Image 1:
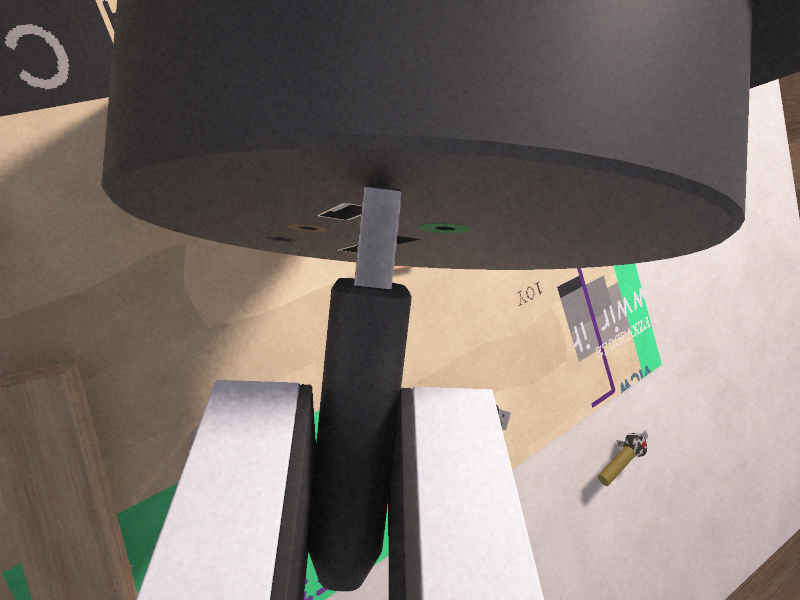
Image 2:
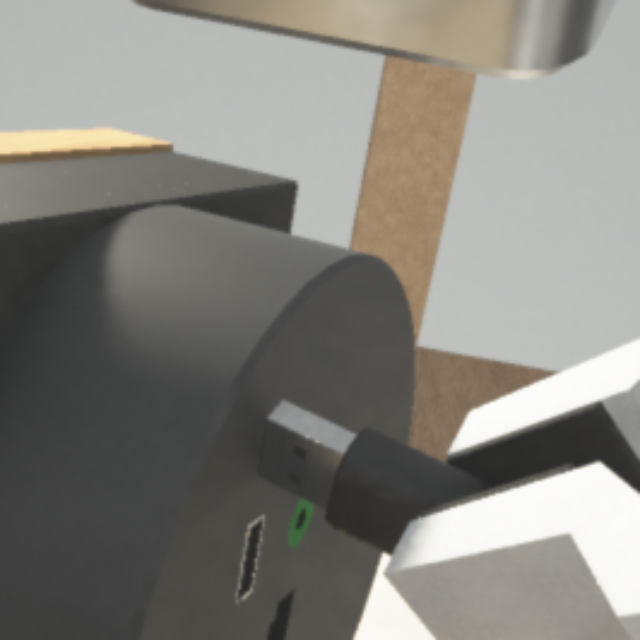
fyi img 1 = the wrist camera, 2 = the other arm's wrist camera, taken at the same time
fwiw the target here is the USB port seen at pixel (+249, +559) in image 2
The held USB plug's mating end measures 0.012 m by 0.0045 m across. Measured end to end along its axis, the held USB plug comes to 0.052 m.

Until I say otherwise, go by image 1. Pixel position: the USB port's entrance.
(345, 212)
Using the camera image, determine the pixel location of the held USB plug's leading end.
(381, 191)
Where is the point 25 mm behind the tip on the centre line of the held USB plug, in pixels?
(361, 381)
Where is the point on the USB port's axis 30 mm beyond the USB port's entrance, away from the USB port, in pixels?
(333, 393)
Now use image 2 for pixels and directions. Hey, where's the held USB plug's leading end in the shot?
(269, 438)
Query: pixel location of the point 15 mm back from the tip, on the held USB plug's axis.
(364, 484)
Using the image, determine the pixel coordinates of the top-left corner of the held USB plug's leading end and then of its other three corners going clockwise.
(282, 398), (271, 458), (256, 477), (266, 417)
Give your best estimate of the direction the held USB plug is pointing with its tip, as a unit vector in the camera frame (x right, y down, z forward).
[-0.87, -0.45, 0.21]
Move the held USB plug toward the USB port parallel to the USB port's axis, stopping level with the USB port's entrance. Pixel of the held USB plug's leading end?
(261, 436)
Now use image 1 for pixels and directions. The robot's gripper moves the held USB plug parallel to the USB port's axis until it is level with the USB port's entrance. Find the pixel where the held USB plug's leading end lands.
(382, 182)
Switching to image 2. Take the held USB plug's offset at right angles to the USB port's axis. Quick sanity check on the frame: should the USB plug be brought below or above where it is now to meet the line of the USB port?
Below
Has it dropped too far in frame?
No
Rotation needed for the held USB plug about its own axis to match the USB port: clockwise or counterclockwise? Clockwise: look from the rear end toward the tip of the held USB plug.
Clockwise
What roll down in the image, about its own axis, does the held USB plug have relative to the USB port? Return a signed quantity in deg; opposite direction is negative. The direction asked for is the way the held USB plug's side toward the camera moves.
23
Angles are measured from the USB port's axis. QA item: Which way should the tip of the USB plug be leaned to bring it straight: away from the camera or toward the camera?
The tip should be leaned 5° away from the camera.
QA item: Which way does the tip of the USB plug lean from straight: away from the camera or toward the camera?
The tip leans 5° toward the camera.
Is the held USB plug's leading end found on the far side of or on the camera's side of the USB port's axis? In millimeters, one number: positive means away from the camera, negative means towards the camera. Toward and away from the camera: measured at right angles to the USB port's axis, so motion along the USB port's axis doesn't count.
-11.7
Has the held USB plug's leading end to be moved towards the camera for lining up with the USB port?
No
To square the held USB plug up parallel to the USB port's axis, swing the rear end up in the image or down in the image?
Up
